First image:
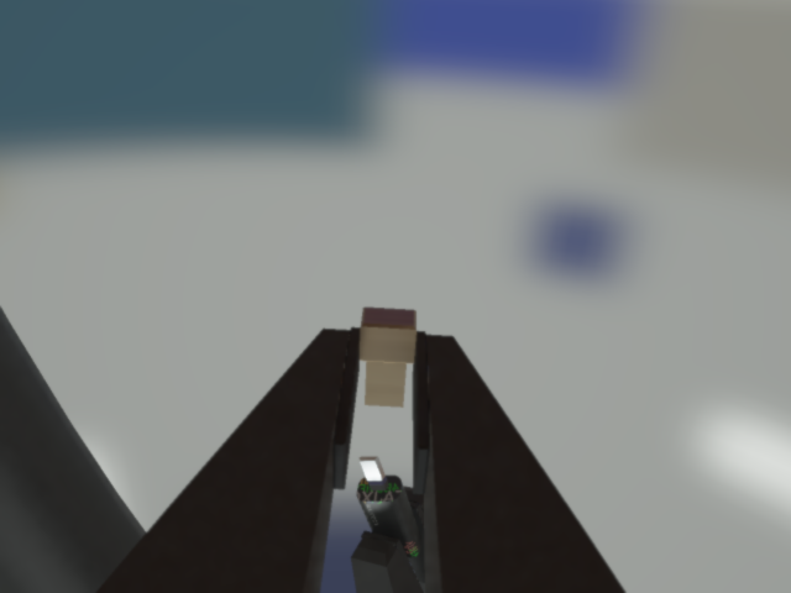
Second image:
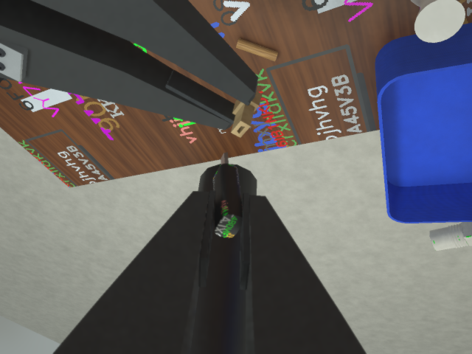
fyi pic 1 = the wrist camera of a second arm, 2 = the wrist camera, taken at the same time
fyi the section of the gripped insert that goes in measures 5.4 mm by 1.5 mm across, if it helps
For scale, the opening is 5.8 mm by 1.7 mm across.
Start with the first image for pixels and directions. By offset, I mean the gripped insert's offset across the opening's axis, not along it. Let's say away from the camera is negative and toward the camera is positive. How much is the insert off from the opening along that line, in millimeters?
+3.3 mm
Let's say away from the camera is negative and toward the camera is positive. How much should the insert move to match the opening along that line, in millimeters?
-3.3 mm
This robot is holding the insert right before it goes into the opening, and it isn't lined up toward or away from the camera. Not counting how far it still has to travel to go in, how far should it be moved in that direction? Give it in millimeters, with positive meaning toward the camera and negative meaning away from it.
-3.3 mm
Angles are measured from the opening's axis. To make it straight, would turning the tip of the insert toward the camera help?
No
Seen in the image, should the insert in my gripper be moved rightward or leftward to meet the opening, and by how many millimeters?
Rightward, 3.4 mm
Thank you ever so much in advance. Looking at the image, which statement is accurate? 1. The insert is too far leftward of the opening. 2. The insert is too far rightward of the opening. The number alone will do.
1
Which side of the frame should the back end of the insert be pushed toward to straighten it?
Left
